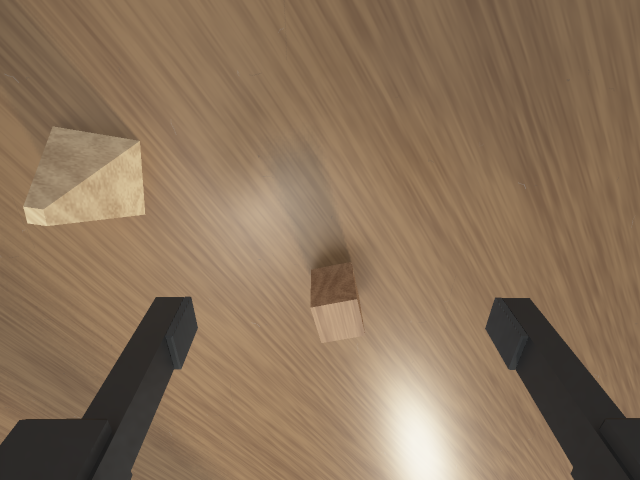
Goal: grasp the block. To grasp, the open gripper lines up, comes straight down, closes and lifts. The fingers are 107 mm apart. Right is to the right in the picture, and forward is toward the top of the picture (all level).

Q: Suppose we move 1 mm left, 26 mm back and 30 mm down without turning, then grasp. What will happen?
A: The fingers miss it, and close on air.

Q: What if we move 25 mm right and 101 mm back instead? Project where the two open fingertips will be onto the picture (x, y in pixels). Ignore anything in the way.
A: [279, 466] and [492, 465]

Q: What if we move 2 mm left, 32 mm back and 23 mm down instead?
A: [216, 333] and [447, 333]

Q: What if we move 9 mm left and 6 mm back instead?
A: [172, 323] and [460, 324]

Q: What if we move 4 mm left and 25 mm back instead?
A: [194, 360] and [463, 360]
